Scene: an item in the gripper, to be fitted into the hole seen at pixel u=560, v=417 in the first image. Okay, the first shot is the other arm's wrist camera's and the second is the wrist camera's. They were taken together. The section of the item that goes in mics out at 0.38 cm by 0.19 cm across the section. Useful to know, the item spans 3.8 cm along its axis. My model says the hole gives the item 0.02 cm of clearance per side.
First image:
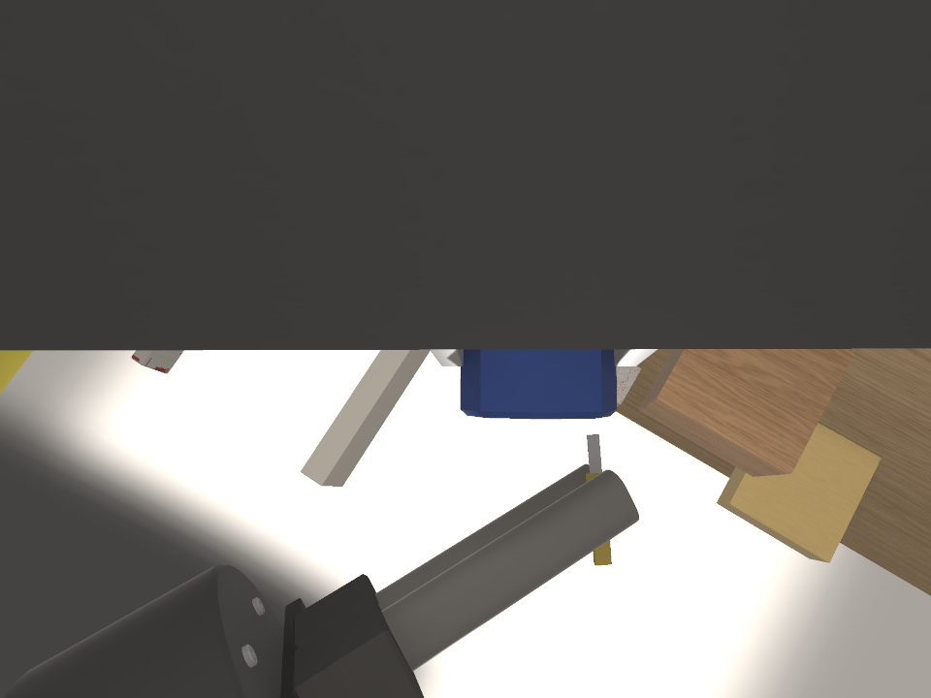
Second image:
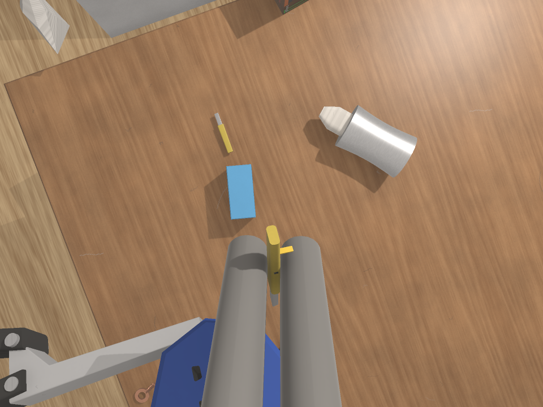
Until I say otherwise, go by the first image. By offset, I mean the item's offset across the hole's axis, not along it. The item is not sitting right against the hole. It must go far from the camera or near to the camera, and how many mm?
Near to the camera, by 28.5 mm.
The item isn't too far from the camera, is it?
Yes, it is.
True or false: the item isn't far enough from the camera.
False
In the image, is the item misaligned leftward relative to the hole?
No
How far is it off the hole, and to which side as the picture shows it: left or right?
8.6 mm to the right
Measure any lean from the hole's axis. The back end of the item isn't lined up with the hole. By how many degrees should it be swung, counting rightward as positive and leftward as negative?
-4°
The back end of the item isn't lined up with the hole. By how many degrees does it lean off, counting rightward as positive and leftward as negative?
+4°
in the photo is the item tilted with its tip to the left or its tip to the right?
left
